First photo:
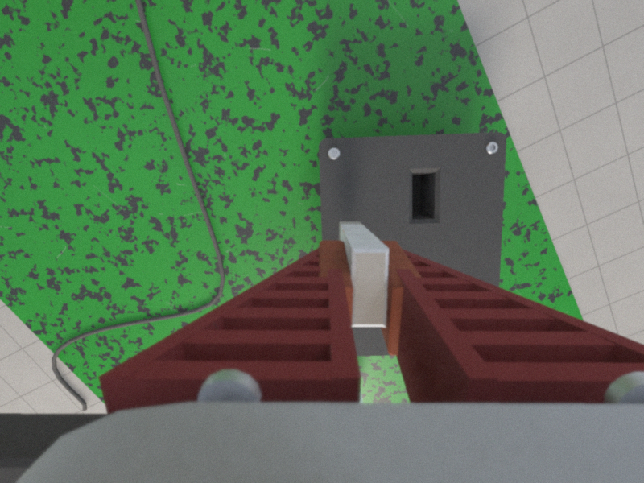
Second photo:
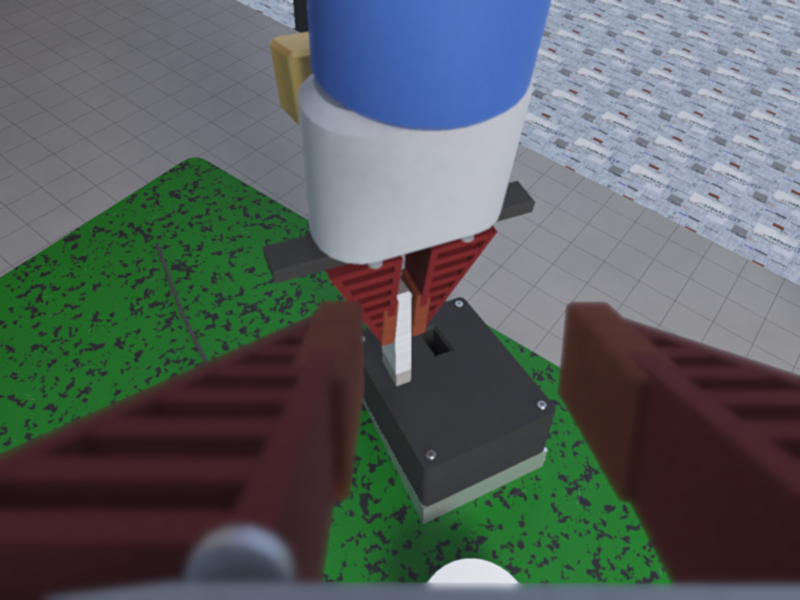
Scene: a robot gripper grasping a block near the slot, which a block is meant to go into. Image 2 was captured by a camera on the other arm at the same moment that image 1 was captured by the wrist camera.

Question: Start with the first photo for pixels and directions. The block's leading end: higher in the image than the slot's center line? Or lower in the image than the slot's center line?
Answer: Lower

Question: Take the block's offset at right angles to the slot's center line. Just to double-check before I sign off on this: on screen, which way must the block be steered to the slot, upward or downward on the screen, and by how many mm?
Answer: Upward, 16.8 mm

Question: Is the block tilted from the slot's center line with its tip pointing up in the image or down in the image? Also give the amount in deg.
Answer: 0°

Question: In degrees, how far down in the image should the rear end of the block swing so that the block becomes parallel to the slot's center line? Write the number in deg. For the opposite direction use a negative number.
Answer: 0

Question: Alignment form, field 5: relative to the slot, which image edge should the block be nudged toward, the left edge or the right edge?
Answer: Right edge
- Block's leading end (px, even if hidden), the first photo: [349, 243]
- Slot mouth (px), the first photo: [424, 196]
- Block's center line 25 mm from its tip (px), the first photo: [355, 257]
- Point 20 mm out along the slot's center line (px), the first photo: [443, 197]
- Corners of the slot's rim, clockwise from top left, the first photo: [413, 172], [436, 172], [435, 219], [412, 219]
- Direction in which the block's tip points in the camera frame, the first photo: [0.01, -0.15, 0.99]
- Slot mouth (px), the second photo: [434, 340]
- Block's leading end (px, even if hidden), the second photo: [396, 372]
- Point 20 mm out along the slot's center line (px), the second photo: [436, 312]
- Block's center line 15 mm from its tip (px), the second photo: [396, 350]
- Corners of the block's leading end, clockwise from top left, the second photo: [384, 363], [395, 359], [408, 381], [397, 385]
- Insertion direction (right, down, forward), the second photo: [0.01, 0.72, 0.69]
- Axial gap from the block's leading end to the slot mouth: 0.77 cm
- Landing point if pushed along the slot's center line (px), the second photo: [396, 382]
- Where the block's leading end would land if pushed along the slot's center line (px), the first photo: [347, 240]
